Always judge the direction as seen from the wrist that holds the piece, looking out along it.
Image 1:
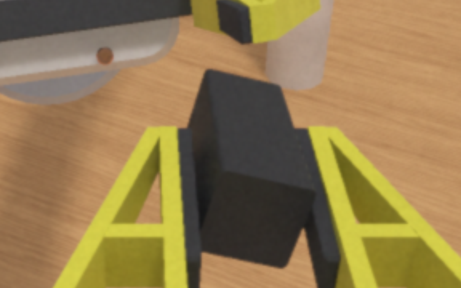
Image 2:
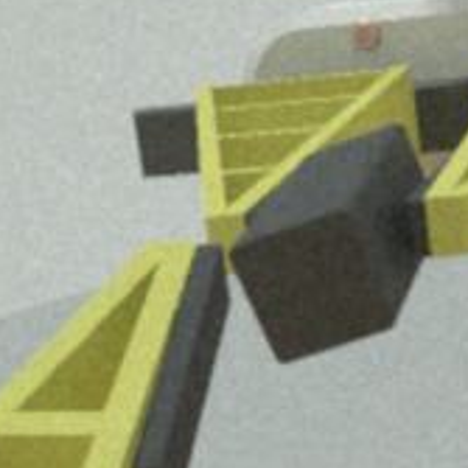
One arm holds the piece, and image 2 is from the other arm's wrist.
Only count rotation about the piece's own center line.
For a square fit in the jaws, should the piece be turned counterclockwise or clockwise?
Counterclockwise
